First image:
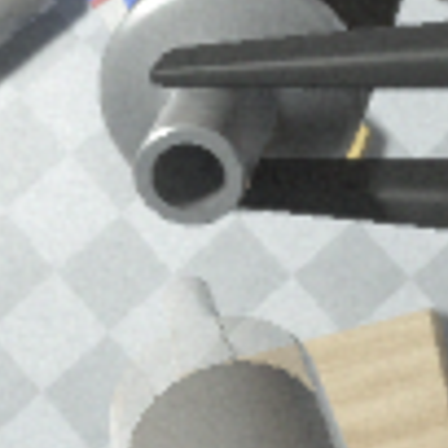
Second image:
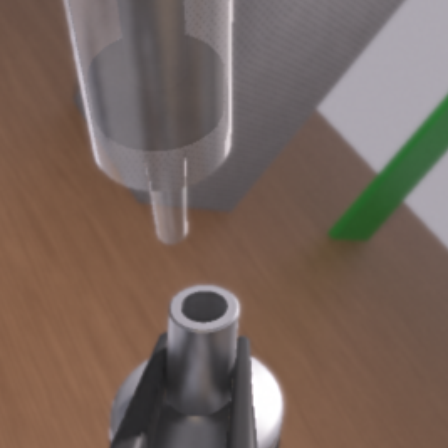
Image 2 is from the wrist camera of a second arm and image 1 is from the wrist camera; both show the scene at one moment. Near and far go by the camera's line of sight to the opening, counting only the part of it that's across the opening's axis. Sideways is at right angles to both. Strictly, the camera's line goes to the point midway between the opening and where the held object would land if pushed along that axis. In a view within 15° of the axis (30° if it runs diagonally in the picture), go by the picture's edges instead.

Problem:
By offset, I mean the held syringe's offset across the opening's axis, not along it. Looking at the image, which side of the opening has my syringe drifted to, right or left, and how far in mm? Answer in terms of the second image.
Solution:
Left, 5.8 mm

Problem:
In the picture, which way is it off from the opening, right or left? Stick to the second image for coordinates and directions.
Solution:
left

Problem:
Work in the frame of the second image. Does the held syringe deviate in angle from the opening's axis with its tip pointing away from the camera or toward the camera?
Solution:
Away

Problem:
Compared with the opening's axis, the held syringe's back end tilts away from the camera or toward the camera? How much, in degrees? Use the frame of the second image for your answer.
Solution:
Toward, 19°

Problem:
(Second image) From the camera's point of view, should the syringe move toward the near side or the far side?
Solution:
Toward the far side.

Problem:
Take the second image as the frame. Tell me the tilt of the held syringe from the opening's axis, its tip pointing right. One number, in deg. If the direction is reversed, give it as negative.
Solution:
4
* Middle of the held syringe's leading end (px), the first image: (187, 296)
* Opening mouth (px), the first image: (188, 177)
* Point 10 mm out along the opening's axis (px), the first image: (167, 217)
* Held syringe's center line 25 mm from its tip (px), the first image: (223, 427)
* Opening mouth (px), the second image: (204, 306)
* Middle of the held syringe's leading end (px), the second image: (172, 232)
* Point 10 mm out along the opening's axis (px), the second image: (206, 259)
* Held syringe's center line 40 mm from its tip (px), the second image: (153, 30)
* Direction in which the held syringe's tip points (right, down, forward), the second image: [-0.10, 0.74, 0.66]
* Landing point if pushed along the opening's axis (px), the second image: (169, 316)
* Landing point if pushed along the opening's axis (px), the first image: (221, 221)

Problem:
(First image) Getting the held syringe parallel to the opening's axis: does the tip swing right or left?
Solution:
Right

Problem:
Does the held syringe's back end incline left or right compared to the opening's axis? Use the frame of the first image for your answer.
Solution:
Right
